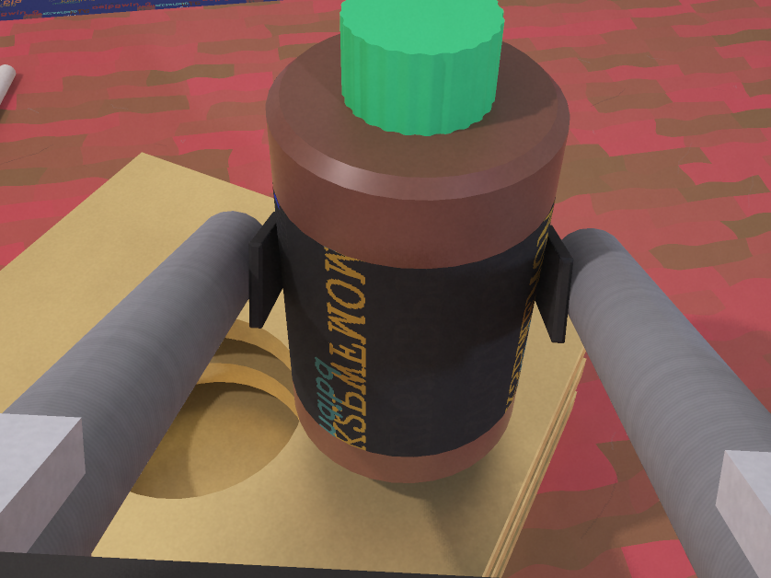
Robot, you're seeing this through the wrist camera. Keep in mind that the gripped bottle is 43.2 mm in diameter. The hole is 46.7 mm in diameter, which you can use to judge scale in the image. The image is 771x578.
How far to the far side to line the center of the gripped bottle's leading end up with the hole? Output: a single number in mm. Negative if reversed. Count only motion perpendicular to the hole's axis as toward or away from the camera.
11.1

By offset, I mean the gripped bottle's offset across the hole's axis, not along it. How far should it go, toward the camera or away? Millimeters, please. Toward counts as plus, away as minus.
-11.1 mm

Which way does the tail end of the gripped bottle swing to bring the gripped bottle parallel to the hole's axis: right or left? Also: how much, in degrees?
0°

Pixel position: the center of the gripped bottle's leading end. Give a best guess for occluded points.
(403, 393)

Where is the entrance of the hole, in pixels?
(192, 398)

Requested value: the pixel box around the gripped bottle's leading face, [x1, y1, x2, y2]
[305, 320, 502, 478]

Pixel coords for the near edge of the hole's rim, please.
(191, 497)

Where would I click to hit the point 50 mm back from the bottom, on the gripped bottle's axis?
(413, 198)

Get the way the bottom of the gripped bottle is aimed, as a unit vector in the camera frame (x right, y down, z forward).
[-0.03, 0.71, 0.70]

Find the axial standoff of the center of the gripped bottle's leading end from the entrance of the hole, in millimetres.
8.3 mm

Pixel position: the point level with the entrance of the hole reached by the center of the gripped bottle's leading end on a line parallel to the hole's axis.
(402, 417)

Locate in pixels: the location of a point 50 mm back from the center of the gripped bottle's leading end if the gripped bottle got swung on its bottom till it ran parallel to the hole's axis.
(413, 198)

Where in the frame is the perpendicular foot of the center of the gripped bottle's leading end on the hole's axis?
(186, 373)
